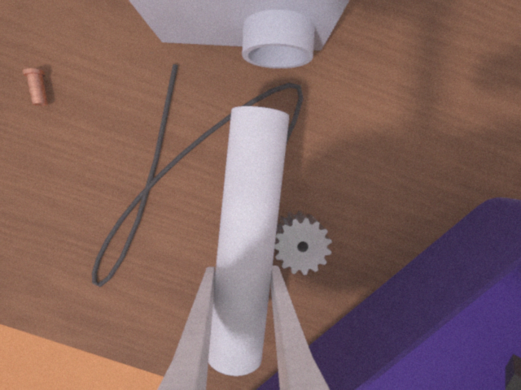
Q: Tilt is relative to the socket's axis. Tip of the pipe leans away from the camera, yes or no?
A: Yes

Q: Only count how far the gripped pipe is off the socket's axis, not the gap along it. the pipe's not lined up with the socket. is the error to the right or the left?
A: to the left

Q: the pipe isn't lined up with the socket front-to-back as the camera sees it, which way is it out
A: forward, toward the camera

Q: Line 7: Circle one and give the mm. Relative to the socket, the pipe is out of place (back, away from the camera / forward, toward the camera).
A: Forward, toward the camera, 6 mm

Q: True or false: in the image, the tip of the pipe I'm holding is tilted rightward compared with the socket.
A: True

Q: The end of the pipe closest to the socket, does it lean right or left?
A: It leans right.

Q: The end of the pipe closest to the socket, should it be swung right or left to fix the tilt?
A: It should be swung left.
